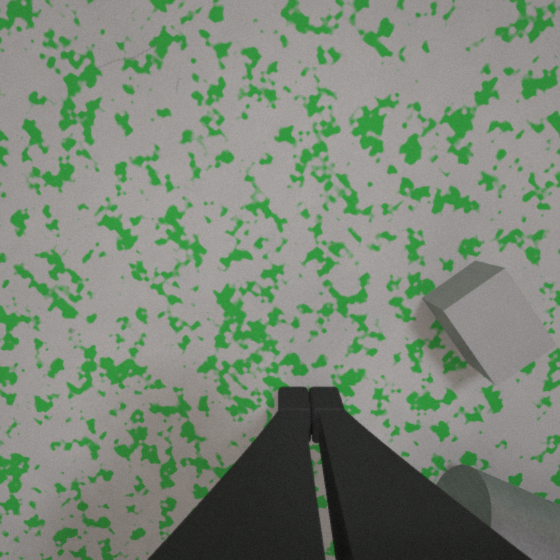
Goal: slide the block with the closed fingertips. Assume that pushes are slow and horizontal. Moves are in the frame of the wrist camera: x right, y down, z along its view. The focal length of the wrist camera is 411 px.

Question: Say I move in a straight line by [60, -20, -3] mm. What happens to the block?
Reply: It slides, and turns counterclockwise by about 50° (seen from above).

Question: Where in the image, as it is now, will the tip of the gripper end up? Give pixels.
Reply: [495, 344]
